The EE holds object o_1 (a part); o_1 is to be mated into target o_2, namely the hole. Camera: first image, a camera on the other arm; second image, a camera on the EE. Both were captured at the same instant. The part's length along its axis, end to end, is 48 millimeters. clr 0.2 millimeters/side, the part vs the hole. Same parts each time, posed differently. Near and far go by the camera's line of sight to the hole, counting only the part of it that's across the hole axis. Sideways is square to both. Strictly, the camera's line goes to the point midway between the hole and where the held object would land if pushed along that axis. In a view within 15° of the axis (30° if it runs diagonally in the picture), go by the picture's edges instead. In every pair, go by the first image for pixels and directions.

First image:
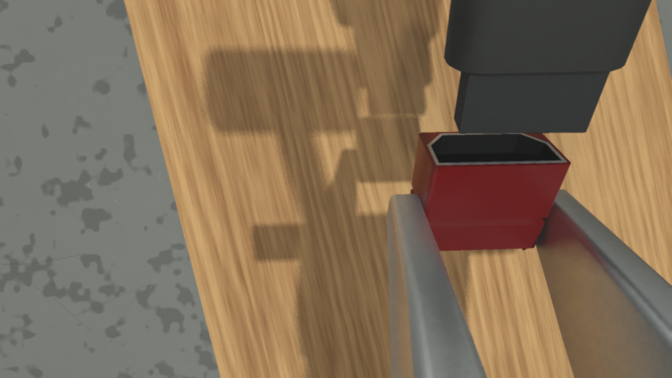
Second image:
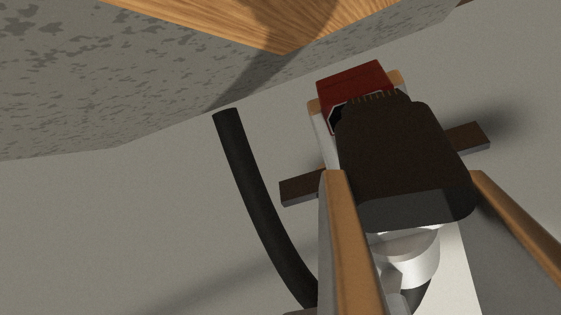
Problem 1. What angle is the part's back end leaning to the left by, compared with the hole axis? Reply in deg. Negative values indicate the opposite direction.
2

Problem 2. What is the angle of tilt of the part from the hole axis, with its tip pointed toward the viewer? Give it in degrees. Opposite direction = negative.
-2

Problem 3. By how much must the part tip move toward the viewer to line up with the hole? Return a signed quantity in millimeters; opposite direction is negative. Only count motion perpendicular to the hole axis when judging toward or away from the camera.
5
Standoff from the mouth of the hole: 4 mm

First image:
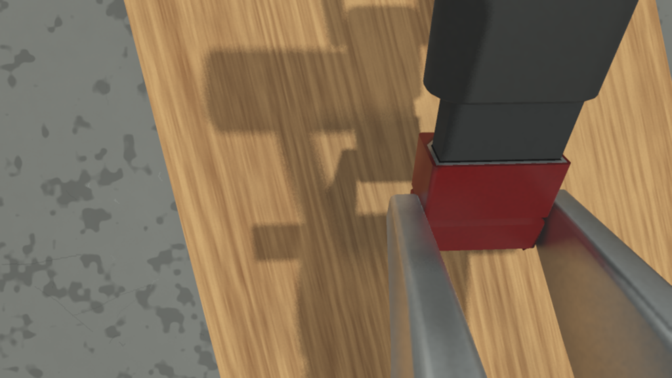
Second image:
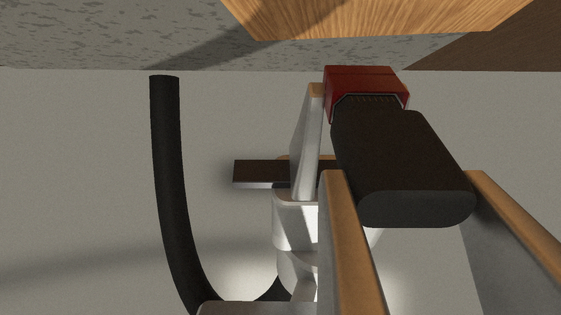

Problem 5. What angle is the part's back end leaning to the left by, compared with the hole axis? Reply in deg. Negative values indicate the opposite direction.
0

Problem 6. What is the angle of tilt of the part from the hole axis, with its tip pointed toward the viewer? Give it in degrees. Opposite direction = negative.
0

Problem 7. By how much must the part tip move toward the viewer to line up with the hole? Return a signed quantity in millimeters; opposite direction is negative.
0
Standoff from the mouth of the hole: 0 mm
